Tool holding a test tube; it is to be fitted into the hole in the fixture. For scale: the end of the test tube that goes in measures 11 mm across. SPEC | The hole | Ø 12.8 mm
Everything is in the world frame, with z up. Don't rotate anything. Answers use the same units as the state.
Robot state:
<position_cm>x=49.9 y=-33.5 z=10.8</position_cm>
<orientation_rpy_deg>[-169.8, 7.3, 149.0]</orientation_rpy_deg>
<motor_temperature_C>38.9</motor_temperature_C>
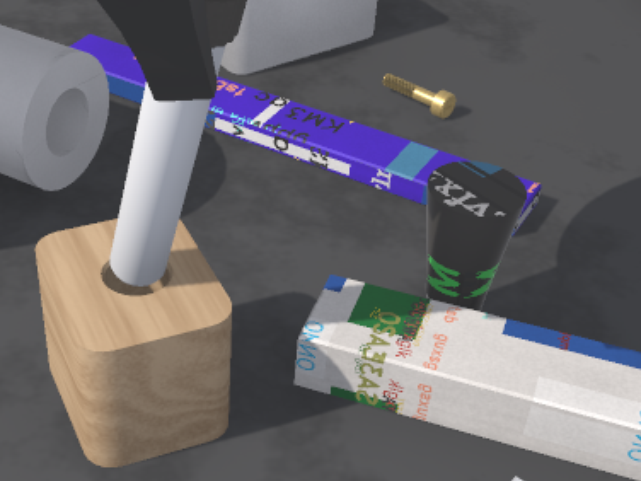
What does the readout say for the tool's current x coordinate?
49.9
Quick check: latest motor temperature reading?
38.9 C
